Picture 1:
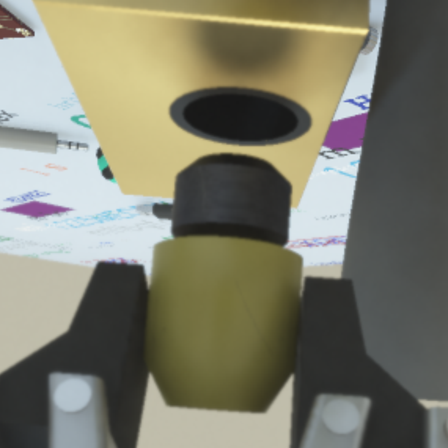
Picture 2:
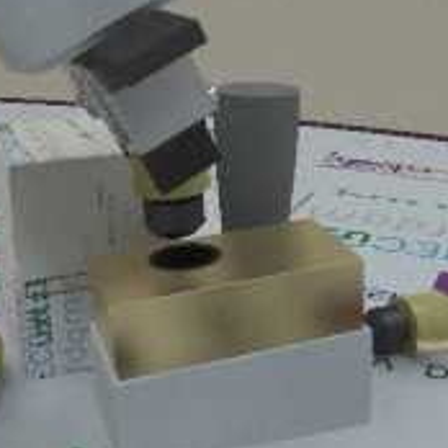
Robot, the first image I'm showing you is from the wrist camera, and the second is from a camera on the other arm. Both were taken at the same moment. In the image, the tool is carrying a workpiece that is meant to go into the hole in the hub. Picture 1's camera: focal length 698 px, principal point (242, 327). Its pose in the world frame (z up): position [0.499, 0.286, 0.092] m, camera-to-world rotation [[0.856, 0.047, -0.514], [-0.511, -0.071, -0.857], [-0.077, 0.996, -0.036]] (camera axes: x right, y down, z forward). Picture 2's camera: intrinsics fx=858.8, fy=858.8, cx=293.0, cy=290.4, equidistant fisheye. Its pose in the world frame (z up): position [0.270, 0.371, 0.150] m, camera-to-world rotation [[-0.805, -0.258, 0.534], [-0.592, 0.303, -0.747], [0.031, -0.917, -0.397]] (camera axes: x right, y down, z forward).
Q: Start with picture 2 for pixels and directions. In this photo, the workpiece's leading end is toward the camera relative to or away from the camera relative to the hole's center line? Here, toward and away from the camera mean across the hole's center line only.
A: toward
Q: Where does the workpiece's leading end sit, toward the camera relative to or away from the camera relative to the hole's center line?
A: toward
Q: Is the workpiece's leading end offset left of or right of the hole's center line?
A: left
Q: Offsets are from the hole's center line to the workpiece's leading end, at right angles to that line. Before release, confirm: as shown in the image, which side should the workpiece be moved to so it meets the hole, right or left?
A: Right
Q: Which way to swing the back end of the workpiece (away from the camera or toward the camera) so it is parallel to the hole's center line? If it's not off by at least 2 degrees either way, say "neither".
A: neither
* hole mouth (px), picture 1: (240, 119)
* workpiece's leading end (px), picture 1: (235, 167)
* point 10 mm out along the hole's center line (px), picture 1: (235, 179)
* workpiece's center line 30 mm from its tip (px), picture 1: (220, 358)
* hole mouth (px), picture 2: (185, 256)
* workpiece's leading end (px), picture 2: (176, 231)
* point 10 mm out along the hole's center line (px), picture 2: (182, 226)
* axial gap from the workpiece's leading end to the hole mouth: 8.8 mm
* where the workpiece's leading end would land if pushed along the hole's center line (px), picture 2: (178, 257)
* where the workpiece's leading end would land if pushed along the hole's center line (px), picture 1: (239, 113)
